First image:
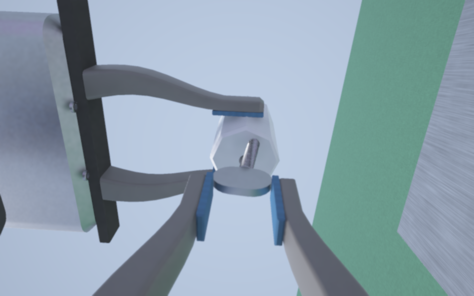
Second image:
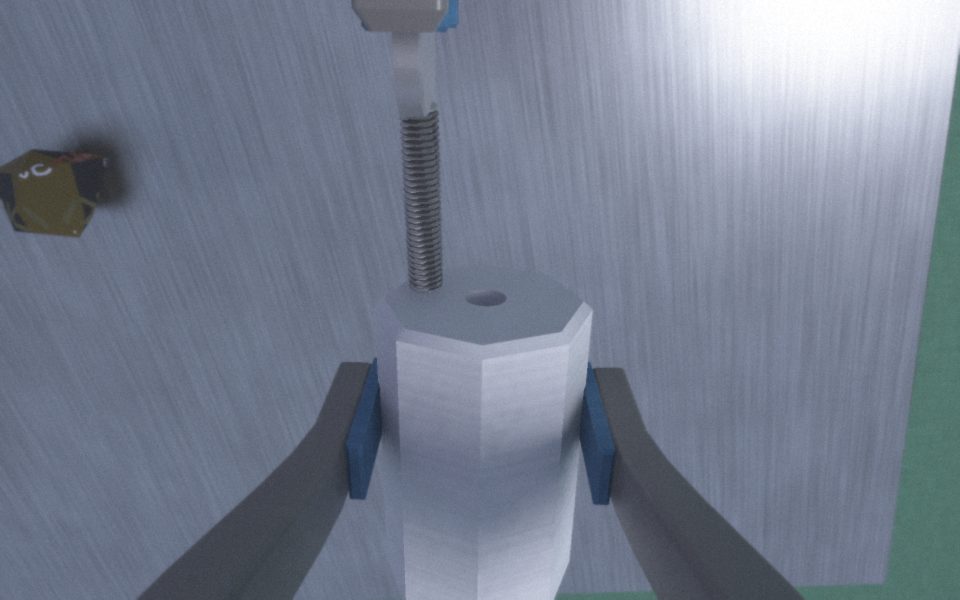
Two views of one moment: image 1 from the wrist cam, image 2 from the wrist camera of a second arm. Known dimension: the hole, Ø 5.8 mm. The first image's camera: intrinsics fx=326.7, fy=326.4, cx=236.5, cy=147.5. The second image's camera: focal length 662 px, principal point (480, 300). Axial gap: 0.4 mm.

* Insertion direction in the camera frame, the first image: [0.04, -0.42, 0.91]
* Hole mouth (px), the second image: (485, 297)
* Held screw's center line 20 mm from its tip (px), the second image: (420, 146)
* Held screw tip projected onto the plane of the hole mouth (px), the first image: (254, 143)
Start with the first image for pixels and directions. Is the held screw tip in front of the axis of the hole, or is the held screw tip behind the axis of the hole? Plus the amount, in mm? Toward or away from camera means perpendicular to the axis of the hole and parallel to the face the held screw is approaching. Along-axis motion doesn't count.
In front, 8.3 mm
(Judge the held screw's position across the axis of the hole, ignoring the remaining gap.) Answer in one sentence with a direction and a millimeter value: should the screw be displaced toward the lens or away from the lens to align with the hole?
It should be displaced 8.3 mm away from the lens.
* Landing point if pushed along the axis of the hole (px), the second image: (426, 287)
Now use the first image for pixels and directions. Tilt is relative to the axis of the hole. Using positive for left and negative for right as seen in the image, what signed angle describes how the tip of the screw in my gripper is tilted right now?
-8°
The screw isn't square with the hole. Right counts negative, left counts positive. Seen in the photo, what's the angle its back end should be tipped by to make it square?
-8°
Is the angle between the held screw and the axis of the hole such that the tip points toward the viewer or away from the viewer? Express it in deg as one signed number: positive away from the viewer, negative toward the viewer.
1
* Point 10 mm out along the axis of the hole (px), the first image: (245, 172)
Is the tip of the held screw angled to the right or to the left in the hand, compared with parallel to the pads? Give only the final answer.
Right
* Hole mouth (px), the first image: (245, 160)
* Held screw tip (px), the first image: (254, 143)
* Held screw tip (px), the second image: (426, 284)
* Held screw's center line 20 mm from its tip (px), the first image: (247, 165)
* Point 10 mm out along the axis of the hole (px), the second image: (487, 227)
